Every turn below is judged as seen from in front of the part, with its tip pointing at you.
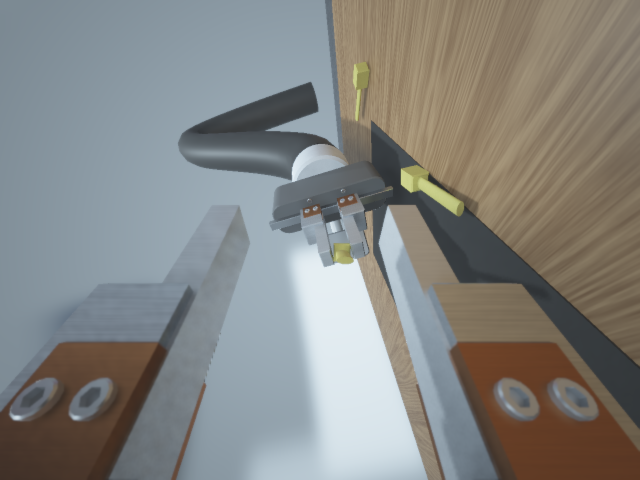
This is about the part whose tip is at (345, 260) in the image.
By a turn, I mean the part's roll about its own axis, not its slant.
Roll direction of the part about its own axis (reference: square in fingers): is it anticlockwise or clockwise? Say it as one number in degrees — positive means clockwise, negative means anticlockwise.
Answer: 15.7
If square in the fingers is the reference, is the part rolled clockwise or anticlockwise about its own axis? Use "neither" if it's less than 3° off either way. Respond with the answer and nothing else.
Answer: Clockwise
